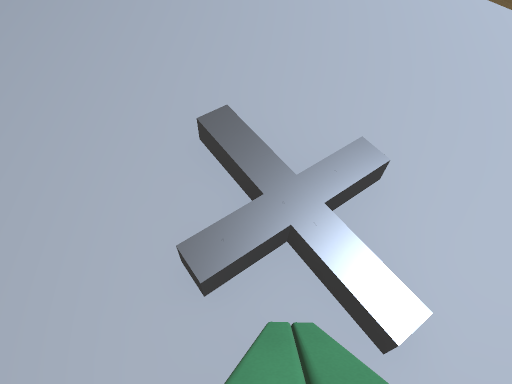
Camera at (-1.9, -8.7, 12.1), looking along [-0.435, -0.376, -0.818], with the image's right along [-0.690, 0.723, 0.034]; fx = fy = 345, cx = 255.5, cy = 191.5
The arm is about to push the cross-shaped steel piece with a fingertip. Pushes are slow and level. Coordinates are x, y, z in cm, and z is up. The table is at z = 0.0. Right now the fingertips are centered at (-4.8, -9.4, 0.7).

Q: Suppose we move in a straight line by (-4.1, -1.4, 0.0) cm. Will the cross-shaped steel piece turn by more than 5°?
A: Yes
